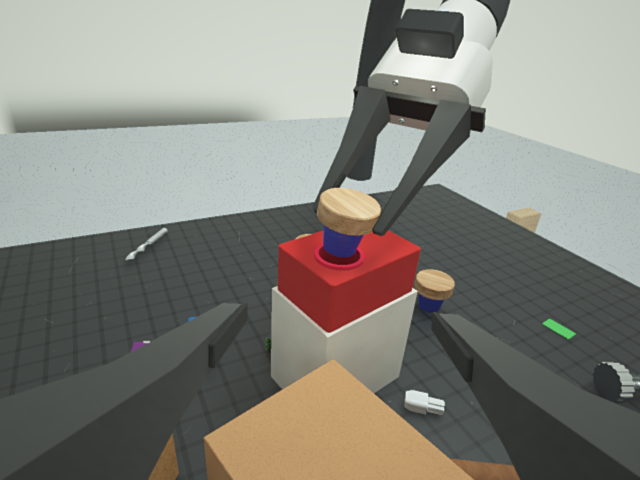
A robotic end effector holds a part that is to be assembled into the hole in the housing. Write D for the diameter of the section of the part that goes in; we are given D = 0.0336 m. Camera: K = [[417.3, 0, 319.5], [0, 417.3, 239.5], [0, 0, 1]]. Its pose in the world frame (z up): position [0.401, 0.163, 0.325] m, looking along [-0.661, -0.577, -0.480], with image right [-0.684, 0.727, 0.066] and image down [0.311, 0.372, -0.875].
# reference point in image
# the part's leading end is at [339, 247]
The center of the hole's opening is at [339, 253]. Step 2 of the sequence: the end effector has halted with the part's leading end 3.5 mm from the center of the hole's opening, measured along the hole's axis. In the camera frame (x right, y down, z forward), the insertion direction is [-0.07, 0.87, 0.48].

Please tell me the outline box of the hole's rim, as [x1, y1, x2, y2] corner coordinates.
[318, 243, 360, 265]
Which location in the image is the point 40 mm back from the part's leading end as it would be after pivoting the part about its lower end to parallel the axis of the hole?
[343, 201]
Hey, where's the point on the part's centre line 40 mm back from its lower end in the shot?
[350, 204]
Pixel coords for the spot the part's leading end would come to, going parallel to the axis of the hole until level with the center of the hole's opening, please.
[338, 250]
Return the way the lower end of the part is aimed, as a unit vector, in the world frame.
[0.03, -0.14, -0.99]
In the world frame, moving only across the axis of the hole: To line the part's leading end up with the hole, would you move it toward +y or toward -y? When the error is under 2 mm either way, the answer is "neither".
+y
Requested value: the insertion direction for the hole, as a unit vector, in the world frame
[0.00, 0.00, -1.00]
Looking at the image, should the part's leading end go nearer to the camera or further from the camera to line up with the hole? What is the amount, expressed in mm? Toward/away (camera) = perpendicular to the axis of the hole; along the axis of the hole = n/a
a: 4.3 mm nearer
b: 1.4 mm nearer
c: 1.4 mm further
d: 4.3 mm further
a
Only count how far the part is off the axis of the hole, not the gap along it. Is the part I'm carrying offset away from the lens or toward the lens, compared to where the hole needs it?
It's offset away from the lens.
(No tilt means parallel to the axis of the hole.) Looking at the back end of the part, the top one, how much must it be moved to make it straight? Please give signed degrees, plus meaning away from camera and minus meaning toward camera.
+4°
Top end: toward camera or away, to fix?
away
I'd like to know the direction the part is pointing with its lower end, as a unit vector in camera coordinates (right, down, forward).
[-0.19, 0.82, 0.54]
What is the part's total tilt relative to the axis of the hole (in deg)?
8°
